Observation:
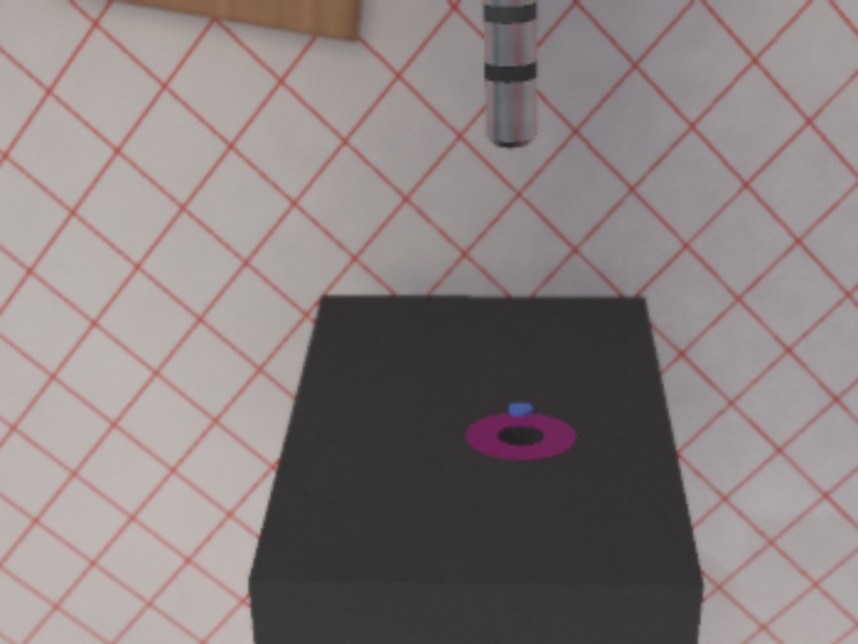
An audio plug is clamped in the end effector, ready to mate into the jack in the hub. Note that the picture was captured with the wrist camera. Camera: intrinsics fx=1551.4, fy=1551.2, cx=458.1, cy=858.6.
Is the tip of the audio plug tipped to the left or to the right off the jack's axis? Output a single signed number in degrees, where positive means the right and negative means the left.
2
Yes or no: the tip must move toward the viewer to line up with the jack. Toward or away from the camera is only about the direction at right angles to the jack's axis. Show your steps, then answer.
Tip at (511, 143), jack at (520, 436)
Gap along the axis ≈ 23.6 mm
Pushed straight in, it lands at (505, 464)
Its miss has a component of 28.1 px toward the viewer
Scale that way ≈ 5.38 px/mm
Offset = 28.1 / 5.38 = 5.2 mm
So: No
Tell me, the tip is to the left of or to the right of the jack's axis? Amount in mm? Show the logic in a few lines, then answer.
Tip at (511, 143), jack at (520, 436)
Gap along the axis ≈ 23.6 mm
Pushed straight in, it lands at (505, 464)
Its miss has a component of 14.9 px to the left
Scale that way ≈ 12.55 px/mm
Offset = 14.9 / 12.55 = 1.2 mm
So: 1.2 mm left
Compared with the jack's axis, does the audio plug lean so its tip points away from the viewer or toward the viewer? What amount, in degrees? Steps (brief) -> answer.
If it were straight, the audio plug would be seen about 76° from end-on
It's seen about 76° from end-on
Its tail end leans 76 - 76 = 0°
So: 0 degrees
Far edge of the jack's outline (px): (521, 426)
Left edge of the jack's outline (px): (497, 435)
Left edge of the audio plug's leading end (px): (493, 143)
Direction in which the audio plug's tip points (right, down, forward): [0.03, 0.78, 0.63]
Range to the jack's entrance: 13.0 cm
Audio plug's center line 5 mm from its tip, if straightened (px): (512, 63)
